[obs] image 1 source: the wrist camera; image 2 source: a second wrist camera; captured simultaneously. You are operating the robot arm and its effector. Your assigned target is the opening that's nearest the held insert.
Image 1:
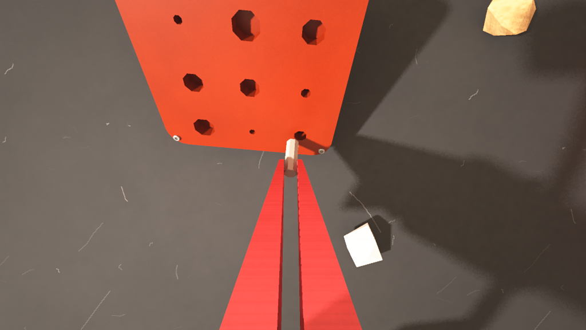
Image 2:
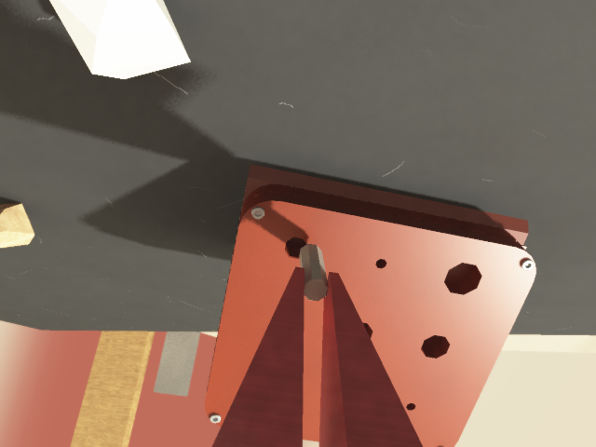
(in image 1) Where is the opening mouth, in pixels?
[300, 136]

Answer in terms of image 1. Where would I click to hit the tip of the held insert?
[292, 142]

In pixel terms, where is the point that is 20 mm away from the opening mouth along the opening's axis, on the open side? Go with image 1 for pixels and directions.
[299, 158]

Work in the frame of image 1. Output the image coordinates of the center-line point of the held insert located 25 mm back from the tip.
[290, 173]

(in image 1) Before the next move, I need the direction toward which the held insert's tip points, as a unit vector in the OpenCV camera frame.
[0.06, -0.76, 0.64]

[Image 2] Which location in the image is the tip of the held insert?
[310, 253]

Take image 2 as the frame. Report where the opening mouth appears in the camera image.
[296, 247]

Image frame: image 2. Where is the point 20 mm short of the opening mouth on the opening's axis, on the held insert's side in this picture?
[297, 276]

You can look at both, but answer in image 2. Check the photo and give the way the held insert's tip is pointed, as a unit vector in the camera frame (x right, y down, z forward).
[-0.04, -0.38, 0.92]

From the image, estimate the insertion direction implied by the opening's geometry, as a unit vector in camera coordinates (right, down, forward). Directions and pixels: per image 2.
[-0.02, -0.42, 0.91]

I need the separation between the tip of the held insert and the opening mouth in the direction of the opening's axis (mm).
5 mm

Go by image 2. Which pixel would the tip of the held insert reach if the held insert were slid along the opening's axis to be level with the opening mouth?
[309, 246]

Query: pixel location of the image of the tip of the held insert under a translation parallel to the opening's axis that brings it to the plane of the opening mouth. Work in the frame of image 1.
[293, 137]

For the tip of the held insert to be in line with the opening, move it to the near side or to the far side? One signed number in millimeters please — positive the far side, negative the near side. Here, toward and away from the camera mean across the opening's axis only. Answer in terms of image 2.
0

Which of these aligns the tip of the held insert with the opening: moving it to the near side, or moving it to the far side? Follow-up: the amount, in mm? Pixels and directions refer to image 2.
0 mm

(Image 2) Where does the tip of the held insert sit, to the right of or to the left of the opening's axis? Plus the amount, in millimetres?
Right, 5 mm

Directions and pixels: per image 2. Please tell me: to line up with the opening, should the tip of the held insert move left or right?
Left

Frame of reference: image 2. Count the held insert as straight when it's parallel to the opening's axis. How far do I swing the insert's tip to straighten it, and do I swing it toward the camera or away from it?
2.0°, toward the camera

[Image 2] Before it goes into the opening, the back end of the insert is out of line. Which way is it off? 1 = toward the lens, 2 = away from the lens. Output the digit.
1

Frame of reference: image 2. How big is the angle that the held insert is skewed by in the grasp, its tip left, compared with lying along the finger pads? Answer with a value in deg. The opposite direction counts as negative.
3.6

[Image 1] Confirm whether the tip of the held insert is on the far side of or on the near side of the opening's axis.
Far side
